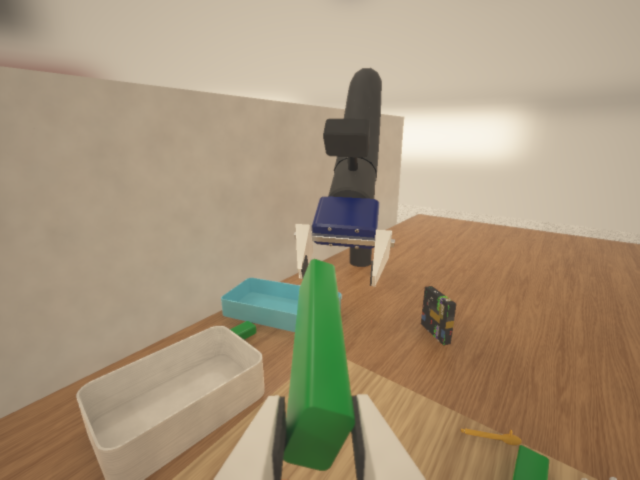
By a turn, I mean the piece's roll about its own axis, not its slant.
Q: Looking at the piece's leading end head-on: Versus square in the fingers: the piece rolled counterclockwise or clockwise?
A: Counterclockwise

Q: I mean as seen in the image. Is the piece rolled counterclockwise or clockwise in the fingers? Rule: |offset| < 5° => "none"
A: Clockwise

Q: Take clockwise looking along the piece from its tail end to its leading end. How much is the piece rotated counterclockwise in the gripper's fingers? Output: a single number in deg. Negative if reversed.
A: -21
